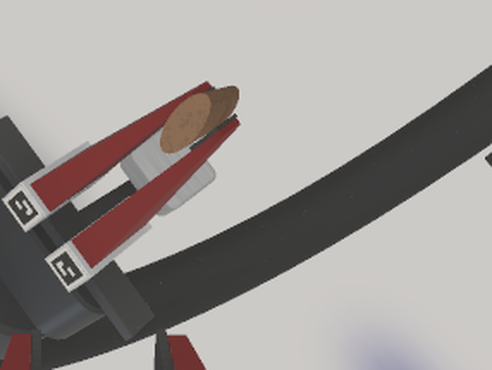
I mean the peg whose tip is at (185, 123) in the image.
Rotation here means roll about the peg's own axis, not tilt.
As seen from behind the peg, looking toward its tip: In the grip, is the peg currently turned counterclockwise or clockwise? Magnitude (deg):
clockwise, 16 deg

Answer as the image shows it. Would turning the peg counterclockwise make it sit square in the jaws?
no

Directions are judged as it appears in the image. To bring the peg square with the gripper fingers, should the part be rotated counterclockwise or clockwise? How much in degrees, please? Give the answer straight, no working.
clockwise, 16 deg

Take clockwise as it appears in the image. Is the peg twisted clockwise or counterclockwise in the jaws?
counterclockwise
